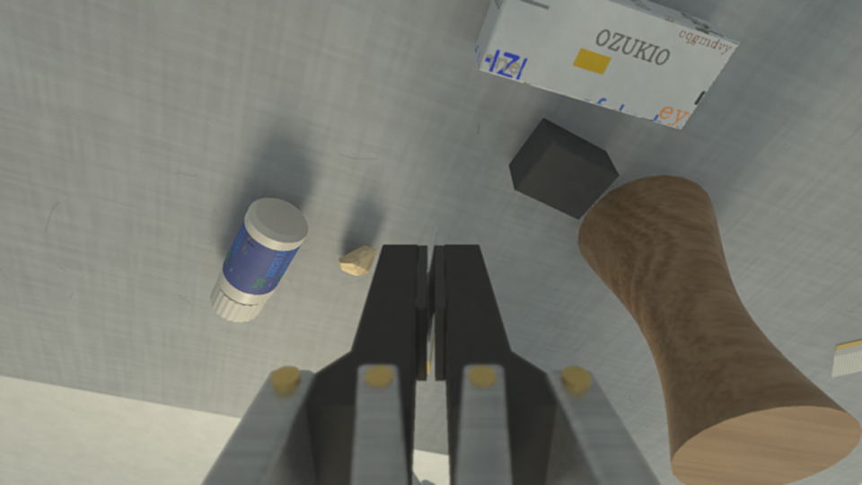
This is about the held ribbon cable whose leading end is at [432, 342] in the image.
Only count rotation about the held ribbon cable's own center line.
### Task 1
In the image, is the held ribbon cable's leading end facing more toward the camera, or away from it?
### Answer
Away
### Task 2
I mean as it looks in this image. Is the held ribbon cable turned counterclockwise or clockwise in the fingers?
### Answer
Clockwise
